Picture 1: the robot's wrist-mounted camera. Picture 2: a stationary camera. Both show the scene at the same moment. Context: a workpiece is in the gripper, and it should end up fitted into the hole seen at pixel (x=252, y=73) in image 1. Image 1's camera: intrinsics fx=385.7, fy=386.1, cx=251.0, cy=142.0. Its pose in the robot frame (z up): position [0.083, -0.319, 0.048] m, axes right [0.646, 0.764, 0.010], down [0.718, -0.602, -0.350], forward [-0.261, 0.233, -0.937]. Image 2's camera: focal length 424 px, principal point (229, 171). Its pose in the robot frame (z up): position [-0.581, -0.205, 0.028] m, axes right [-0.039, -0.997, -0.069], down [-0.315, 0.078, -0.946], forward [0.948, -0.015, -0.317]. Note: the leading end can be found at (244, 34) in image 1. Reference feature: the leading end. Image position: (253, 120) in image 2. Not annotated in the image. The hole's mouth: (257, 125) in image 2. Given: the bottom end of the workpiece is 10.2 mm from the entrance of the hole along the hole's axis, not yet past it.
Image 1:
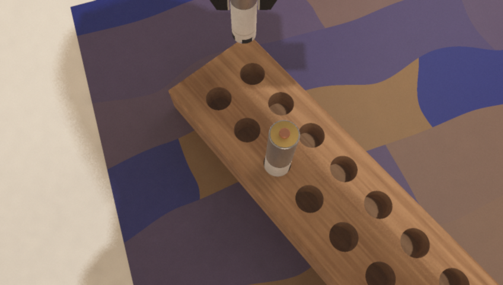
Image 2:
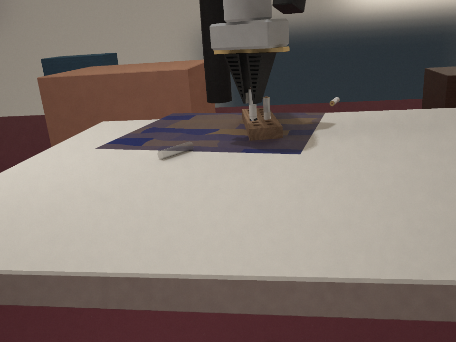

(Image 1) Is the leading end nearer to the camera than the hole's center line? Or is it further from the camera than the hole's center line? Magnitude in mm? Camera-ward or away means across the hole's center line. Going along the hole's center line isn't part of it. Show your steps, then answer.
Image 1: leading end at (244, 34), hole at (252, 73)
Image 2: leading end at (253, 120), hole at (257, 125)
Let g be the gap along the axis, d the offset away from image 1's camera, and s the offset to the right in image 1
s ≈ -3.8 mm
In image 1 it looks 17.0 mm out along the axis: 0.51 g + 0.86 d + 0.02 s = 17.0
In image 2 it looks 7.1 mm out along the axis: 0.98 g - 0.18 d + 0.12 s = 7.1
Solving: g = 10.2 mm, d = 13.8 mm
=> further, 13.8 mm
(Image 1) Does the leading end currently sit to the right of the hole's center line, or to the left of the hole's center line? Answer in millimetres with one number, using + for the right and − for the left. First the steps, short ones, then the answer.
Leading end at (244, 34), hole at (252, 73)
Gap along the axis ≈ 10.2 mm
Pushed straight in, it lands at (244, 47)
Its miss has a component of 8.4 px to the left
Scale that way ≈ 2.19 px/mm
Offset = 8.4 / 2.19 = 3.8 mm
=> -3.8
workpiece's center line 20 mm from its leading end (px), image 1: (243, 2)
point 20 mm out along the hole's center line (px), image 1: (253, 48)
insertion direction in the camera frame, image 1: [-0.01, 0.35, 0.94]
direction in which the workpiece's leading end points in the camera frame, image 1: [-0.01, 0.36, 0.93]
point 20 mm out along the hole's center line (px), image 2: (256, 111)
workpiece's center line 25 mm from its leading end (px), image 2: (252, 102)
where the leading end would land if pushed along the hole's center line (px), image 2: (253, 127)
